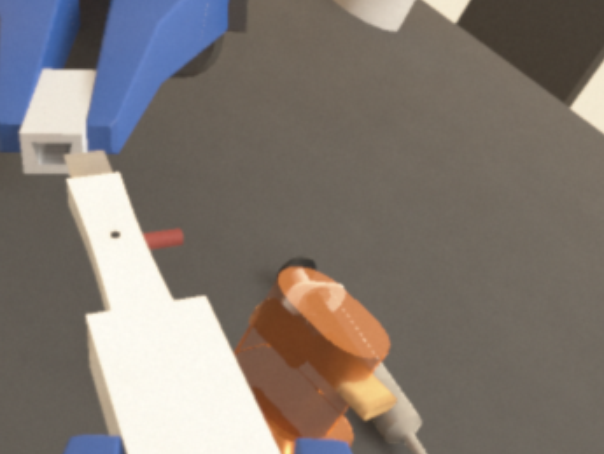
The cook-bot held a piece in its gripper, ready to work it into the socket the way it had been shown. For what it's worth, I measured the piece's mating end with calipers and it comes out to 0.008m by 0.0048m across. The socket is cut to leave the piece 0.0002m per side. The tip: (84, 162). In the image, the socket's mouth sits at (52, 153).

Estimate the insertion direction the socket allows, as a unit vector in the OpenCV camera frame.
[0.00, -0.59, 0.81]

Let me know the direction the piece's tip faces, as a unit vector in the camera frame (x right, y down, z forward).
[-0.28, -0.58, 0.77]

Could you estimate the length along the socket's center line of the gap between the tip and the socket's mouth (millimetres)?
5.1

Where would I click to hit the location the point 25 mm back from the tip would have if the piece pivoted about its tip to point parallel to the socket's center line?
(68, 229)

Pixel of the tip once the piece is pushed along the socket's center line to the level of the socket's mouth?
(86, 150)

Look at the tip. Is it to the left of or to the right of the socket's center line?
right

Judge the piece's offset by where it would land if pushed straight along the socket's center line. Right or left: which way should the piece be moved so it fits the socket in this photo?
left

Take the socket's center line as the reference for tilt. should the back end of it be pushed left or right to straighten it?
left

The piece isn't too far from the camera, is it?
No, it isn't.

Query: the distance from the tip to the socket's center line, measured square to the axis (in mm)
7.2

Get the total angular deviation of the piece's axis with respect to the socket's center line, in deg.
17
